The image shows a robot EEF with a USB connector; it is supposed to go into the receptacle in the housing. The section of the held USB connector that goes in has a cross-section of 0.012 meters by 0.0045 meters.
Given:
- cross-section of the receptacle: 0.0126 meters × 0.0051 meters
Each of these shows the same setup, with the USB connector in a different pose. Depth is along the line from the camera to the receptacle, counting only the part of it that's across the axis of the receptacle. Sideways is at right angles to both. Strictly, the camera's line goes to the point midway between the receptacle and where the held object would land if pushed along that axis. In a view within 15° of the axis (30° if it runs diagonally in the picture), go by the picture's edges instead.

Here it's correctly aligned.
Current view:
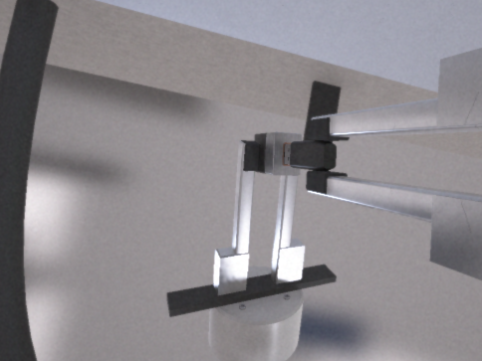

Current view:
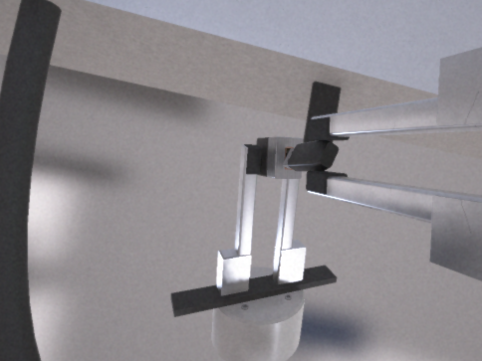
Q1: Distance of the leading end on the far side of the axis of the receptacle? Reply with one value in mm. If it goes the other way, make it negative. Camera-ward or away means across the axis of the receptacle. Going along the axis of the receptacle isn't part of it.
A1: -2.1
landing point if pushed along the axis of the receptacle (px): (286, 158)
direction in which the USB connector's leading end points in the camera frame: [-0.44, 0.03, 0.90]

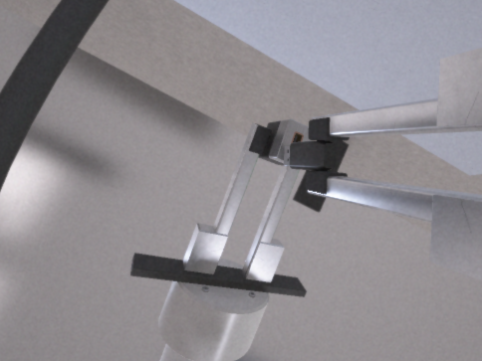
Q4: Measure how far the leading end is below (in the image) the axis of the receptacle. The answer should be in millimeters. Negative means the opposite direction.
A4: 7.7
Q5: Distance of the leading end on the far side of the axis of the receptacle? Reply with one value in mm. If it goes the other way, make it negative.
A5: -7.0
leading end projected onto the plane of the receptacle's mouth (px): (285, 155)
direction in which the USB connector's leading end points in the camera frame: [-0.48, -0.01, 0.88]

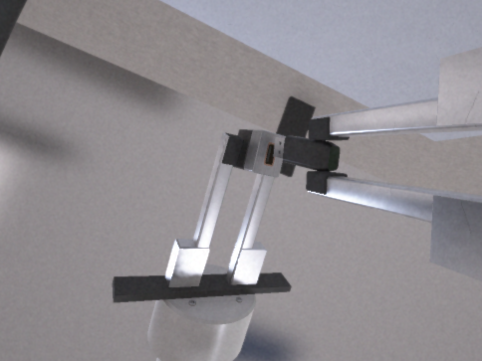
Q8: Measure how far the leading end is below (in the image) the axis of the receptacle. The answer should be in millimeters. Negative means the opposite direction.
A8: -5.1
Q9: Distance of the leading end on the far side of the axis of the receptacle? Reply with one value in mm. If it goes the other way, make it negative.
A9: 0.4
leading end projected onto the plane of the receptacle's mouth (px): (272, 146)
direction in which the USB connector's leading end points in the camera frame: [-0.64, -0.15, 0.75]

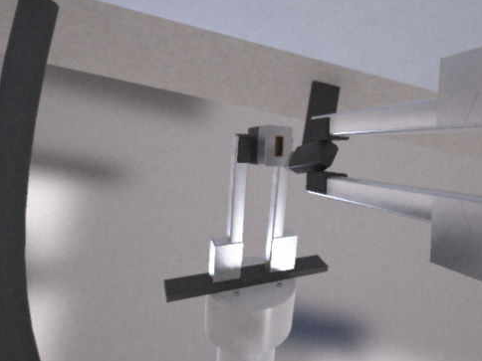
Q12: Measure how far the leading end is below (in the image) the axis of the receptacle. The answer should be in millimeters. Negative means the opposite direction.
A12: 9.4
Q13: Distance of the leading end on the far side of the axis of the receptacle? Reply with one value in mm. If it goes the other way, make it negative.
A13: 2.5
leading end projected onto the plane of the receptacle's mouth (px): (282, 160)
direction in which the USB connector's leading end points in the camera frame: [-0.43, 0.08, 0.90]

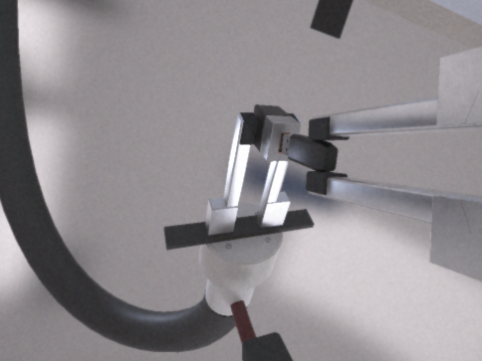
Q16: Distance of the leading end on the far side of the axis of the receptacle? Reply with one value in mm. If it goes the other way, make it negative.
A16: -1.5
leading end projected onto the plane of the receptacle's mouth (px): (282, 141)
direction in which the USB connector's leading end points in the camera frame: [-0.50, -0.20, 0.84]

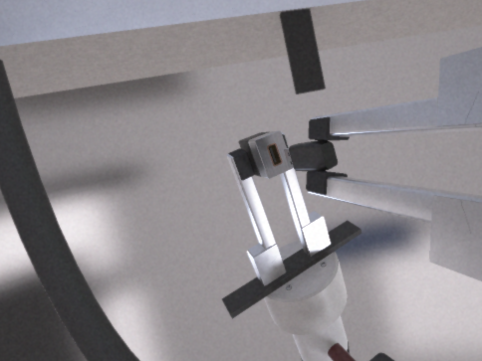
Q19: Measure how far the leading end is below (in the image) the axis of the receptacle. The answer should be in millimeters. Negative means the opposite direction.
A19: 1.3
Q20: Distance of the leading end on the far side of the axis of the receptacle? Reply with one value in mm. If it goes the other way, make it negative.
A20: 5.5
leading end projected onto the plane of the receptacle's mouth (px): (282, 157)
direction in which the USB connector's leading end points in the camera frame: [-0.44, 0.02, 0.90]

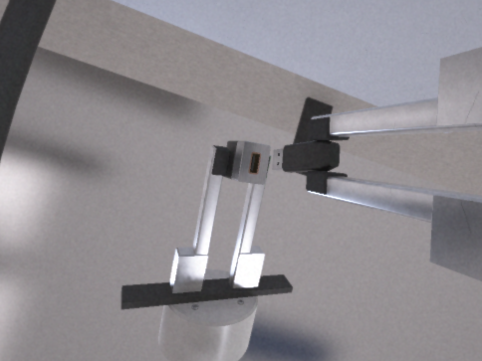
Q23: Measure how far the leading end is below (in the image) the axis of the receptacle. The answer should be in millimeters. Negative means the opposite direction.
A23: -3.6
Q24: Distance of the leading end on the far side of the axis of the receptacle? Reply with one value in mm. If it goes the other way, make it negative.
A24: 4.2
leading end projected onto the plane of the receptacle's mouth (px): (261, 158)
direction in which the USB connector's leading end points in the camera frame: [-0.67, 0.06, 0.74]
